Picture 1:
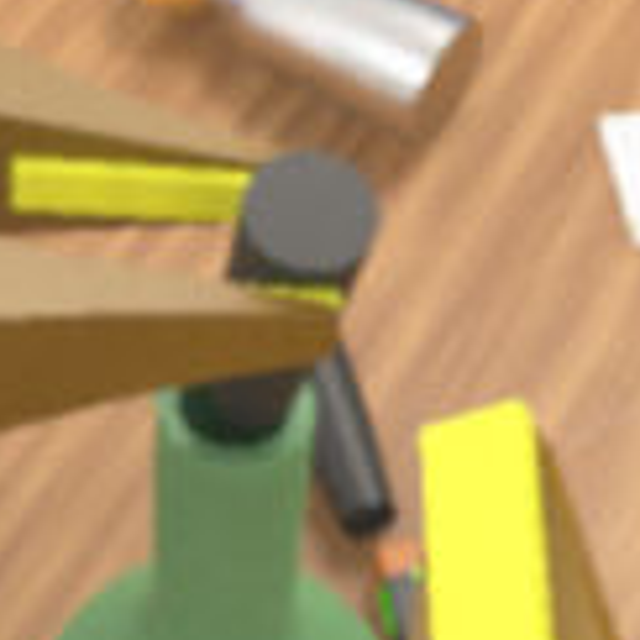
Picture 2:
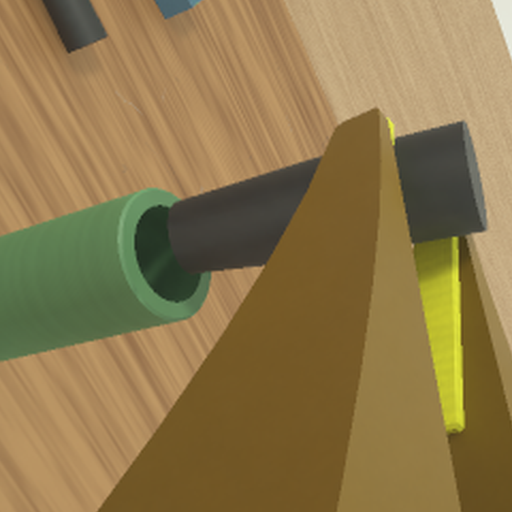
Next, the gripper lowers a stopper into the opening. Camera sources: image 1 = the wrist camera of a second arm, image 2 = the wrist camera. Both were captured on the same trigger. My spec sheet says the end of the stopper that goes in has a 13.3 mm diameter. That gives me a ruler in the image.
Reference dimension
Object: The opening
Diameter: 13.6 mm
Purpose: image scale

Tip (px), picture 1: (252, 388)
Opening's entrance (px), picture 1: (234, 402)
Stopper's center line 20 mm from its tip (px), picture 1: (279, 306)
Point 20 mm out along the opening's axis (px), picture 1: (240, 290)
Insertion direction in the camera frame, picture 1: [0.02, 0.63, 0.77]
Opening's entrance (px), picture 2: (169, 253)
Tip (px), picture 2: (186, 237)
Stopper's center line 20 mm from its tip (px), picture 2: (324, 208)
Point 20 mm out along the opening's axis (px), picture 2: (291, 220)
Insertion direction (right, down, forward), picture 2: [-0.87, 0.21, 0.45]
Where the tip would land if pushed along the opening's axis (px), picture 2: (172, 241)
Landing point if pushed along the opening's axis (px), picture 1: (251, 401)
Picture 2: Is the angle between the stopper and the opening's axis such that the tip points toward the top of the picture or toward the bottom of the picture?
Up
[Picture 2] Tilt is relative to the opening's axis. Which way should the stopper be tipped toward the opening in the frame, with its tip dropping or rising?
dropping
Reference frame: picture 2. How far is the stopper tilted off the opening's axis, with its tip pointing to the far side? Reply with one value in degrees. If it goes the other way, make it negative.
-12
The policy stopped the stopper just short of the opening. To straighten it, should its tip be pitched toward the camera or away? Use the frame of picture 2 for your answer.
Its tip should be pitched away from the camera.
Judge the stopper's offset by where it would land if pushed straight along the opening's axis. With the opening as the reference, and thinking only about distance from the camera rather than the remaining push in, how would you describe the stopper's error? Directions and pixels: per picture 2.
Further from the camera than the target
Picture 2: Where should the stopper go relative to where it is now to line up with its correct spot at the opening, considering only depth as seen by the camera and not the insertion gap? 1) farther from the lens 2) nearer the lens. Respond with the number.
2
